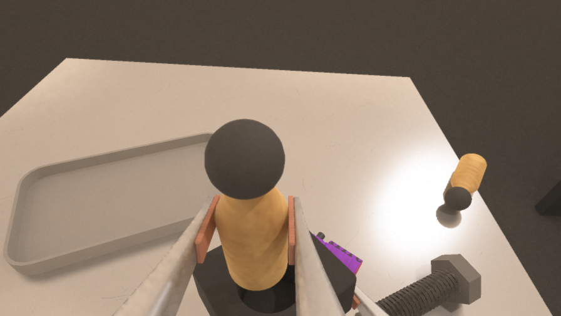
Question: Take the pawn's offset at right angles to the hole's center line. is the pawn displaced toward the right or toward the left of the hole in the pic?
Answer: toward the left
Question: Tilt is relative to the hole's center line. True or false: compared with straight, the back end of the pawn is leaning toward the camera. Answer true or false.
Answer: true
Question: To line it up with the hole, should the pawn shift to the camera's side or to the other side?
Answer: the camera's side
